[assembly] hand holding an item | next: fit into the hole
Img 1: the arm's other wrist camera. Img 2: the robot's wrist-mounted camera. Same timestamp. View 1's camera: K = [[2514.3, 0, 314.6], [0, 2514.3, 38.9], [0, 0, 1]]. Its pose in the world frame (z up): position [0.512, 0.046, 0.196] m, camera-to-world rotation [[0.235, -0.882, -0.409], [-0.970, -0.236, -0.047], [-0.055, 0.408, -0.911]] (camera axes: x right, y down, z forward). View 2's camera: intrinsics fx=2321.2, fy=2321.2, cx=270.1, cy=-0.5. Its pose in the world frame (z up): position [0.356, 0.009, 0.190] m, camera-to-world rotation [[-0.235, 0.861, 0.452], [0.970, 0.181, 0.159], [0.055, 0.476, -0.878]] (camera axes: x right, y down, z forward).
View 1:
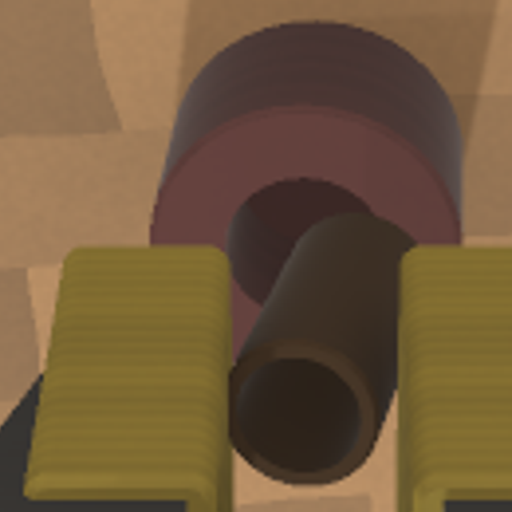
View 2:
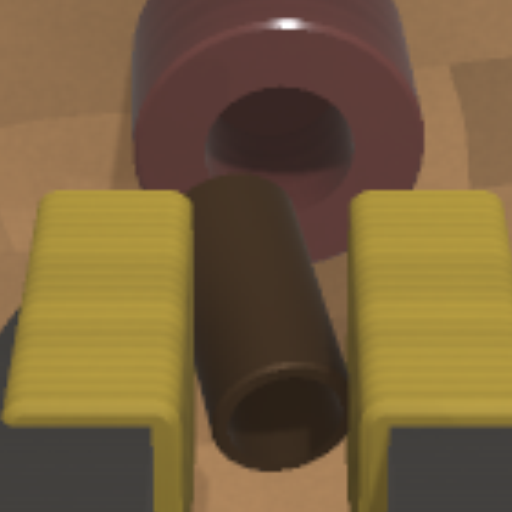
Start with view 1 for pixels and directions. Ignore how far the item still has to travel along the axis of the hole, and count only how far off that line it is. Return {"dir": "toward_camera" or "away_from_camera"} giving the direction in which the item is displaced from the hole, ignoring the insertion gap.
{"dir": "toward_camera"}

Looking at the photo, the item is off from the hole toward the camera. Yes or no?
Yes

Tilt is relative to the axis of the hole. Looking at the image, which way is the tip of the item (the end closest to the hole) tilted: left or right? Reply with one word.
right

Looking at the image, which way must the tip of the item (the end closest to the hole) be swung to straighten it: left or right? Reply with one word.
left

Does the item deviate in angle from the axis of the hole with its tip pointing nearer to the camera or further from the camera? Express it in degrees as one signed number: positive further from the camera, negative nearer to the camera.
5

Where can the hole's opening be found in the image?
x=305, y=249

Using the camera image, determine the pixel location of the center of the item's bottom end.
x=359, y=280

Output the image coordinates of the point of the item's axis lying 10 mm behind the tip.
x=327, y=351

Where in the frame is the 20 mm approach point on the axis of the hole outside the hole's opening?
x=284, y=424

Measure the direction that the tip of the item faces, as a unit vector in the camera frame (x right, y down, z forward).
[0.20, -0.31, 0.93]

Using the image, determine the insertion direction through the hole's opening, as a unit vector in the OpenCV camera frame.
[0.06, -0.41, 0.91]

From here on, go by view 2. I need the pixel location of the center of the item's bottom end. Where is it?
x=229, y=227

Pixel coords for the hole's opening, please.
x=279, y=151

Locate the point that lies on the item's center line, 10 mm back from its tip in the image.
x=259, y=329

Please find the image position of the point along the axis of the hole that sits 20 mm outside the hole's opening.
x=299, y=329

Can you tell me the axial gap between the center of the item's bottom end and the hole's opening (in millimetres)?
7

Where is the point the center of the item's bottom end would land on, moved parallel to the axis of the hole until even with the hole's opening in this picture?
x=225, y=172

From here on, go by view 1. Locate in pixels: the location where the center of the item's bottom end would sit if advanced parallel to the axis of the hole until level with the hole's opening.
x=363, y=228
